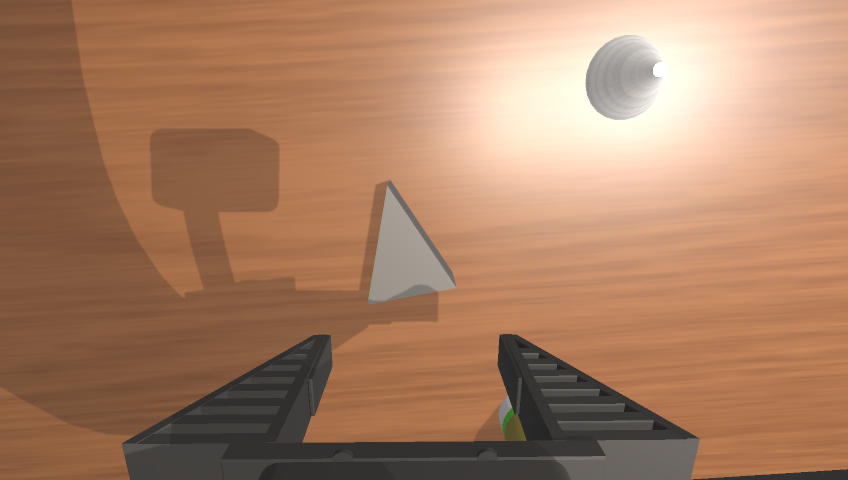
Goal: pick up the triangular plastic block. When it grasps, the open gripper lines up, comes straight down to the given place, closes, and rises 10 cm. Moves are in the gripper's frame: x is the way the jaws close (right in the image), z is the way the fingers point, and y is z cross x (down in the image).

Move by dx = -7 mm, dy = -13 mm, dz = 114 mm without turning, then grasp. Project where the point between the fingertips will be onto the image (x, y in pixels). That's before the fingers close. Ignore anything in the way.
(405, 242)

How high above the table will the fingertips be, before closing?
21 mm

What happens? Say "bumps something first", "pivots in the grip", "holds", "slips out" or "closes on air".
holds
